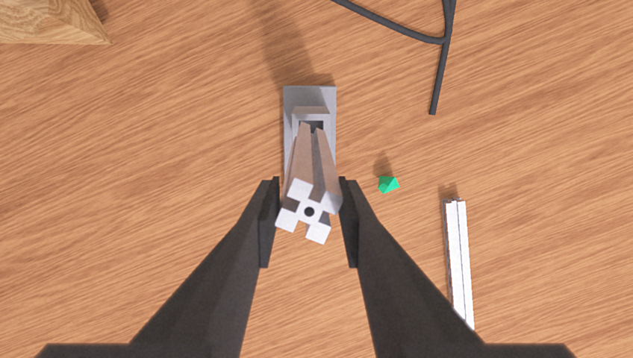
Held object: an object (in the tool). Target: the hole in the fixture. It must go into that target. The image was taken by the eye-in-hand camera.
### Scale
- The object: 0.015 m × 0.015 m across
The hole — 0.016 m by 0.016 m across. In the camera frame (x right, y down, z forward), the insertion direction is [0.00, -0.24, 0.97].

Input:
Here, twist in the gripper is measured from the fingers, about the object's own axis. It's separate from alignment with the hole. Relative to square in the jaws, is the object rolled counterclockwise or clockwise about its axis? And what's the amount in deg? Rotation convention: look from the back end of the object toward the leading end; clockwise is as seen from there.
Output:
23° clockwise

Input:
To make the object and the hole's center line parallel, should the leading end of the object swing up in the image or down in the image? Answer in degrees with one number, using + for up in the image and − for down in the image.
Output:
0

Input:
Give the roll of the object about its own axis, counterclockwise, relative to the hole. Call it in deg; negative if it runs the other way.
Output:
-23

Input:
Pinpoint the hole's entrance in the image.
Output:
[311, 133]

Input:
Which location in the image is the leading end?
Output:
[308, 137]

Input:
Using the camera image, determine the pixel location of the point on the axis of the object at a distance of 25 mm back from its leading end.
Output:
[308, 144]

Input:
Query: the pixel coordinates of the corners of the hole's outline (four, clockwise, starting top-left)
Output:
[298, 120], [323, 120], [323, 145], [298, 145]

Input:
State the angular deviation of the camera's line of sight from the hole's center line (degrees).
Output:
8

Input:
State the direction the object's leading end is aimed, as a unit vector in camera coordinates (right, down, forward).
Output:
[-0.01, -0.24, 0.97]

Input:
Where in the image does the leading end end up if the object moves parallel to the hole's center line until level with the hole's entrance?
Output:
[308, 133]

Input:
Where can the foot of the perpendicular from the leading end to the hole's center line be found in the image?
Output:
[311, 137]

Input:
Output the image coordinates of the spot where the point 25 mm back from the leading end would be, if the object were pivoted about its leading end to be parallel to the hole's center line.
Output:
[308, 144]
